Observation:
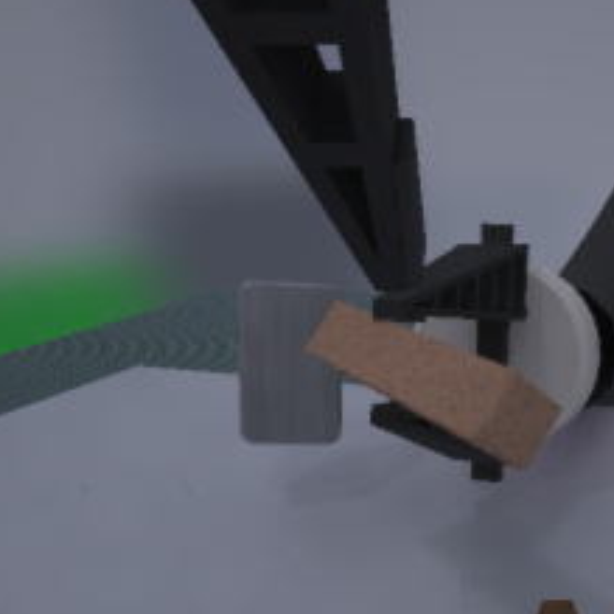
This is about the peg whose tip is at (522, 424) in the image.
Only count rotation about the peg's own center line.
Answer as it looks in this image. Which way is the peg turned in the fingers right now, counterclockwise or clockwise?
clockwise

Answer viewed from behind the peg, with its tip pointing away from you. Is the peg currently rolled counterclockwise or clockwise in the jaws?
counterclockwise

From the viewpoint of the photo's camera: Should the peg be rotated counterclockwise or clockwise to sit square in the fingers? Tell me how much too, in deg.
counterclockwise, 30°
